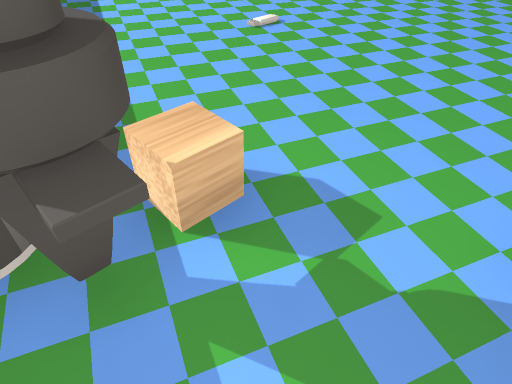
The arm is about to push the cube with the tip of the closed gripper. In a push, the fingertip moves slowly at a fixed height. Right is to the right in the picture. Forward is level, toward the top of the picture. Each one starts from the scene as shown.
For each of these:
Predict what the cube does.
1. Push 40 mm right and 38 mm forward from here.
It slides, and turns counterclockwise by about 30° (seen from above).
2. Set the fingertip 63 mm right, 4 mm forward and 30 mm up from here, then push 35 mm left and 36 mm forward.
It slides, and turns clockwise by about 15° (seen from above).
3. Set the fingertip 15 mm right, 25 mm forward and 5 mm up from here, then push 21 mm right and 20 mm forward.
It slides, and turns counterclockwise by about 20° (seen from above).
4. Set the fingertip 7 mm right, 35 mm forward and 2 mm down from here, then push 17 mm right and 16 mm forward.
It slides along with almost no turn.
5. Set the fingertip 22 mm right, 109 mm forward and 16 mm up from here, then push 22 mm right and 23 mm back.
It slides, and turns clockwise by about 15° (seen from above).
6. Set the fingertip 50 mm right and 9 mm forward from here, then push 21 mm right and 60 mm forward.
It slides, and turns counterclockwise by about 20° (seen from above).
